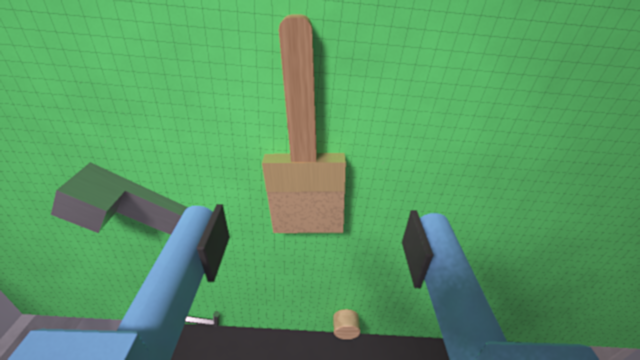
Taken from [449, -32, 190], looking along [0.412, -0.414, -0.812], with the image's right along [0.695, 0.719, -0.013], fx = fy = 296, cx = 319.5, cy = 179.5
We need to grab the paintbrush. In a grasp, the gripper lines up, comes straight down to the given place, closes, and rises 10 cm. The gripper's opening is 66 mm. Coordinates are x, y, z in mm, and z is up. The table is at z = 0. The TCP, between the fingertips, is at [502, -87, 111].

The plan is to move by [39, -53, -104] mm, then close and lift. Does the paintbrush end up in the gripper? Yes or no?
Yes

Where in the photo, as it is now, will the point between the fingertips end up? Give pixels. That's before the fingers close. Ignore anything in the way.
[306, 190]

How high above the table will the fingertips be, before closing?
7 mm

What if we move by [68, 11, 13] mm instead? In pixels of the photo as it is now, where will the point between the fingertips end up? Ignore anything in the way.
[449, 318]

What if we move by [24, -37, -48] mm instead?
[302, 218]

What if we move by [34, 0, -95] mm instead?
[354, 151]

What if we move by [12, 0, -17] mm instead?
[336, 210]

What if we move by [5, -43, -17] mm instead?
[260, 249]

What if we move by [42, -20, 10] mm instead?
[350, 314]

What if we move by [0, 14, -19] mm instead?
[341, 172]

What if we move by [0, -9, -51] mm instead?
[306, 163]
